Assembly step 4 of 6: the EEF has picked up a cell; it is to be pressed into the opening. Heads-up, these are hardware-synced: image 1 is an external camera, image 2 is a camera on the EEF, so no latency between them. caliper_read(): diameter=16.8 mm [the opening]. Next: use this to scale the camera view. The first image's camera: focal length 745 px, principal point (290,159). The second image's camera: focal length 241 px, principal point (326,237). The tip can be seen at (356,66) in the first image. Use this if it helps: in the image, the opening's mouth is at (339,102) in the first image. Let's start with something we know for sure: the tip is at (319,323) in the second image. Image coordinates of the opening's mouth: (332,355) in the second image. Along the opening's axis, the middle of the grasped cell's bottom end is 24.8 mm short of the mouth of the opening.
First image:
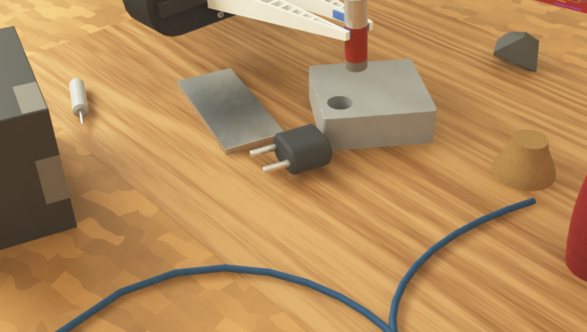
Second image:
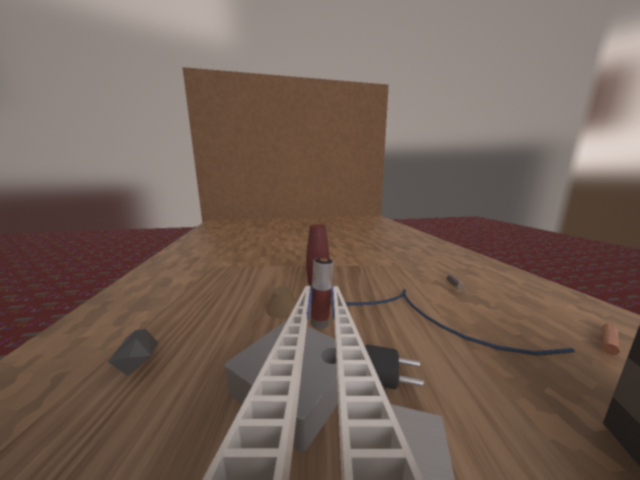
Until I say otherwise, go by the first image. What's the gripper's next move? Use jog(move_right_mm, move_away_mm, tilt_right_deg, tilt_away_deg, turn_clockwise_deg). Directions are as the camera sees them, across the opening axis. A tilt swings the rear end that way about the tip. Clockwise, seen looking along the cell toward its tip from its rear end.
jog(-9.5, -4.0, 2, 3, 0)
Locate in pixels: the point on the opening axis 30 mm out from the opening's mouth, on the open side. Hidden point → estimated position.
(341,62)
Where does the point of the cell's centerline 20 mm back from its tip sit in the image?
(356,39)
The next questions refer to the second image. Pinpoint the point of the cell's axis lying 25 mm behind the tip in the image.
(321,293)
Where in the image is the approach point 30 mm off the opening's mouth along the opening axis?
(332,320)
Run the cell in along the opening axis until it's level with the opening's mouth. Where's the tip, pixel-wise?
(319,351)
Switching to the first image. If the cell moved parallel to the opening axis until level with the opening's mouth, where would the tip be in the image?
(354,99)
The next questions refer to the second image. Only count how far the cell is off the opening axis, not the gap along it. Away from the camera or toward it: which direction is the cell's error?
Away from the camera.
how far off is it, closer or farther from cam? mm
farther, 4 mm
